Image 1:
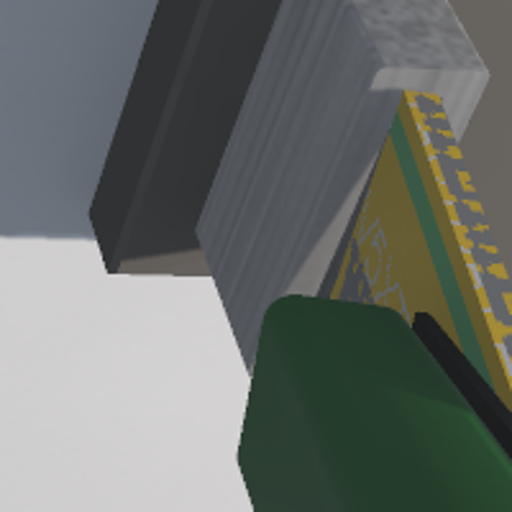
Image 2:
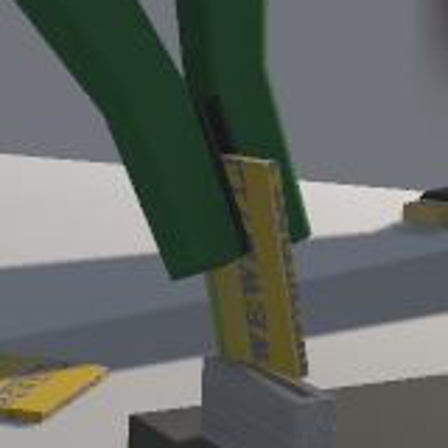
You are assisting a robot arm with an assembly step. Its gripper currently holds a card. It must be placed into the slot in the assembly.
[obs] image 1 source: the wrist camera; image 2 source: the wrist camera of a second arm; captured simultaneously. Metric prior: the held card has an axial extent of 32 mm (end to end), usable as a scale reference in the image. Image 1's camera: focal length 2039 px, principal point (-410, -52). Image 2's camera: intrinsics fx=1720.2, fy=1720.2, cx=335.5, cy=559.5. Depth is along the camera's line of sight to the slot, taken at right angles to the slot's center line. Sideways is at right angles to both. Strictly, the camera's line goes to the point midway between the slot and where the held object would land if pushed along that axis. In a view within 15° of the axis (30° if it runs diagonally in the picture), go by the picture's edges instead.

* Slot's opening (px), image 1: (361, 234)
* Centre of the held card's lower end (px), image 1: (366, 238)
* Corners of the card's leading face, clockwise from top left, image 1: (403, 88), (437, 92), (334, 373), (302, 369)
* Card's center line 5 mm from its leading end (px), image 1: (382, 289)
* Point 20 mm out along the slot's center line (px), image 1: (475, 485)
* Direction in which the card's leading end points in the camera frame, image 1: [0.12, -0.53, 0.84]
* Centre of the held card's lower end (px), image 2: (261, 364)
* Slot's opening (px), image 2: (267, 374)
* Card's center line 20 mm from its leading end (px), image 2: (242, 236)
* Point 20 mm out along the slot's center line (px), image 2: (273, 245)
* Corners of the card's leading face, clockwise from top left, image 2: (217, 353), (228, 350), (309, 376), (297, 380)
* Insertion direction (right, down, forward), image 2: [-0.06, 0.92, 0.38]
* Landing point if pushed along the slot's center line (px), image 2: (261, 373)
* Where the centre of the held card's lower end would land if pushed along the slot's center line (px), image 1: (359, 222)
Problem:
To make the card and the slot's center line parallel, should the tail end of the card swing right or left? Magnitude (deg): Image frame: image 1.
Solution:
Right, 5.1 degrees
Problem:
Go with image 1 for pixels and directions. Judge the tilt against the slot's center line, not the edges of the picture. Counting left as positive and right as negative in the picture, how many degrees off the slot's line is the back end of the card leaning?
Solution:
5.1°
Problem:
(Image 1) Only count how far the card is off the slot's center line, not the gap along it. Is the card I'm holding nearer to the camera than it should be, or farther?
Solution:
It's nearer than it should be.
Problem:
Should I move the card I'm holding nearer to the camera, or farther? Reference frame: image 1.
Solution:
I should move it farther.
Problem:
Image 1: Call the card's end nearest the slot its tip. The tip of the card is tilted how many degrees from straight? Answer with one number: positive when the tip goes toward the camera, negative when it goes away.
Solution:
-9.6°
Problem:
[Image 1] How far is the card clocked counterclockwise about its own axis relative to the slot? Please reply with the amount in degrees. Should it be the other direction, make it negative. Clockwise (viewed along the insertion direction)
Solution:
0.9
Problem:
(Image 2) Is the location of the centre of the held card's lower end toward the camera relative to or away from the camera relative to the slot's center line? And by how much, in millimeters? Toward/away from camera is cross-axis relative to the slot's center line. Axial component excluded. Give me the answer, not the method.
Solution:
Away, 1 mm
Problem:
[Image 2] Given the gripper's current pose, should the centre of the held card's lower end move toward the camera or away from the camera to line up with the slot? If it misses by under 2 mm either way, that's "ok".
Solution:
ok
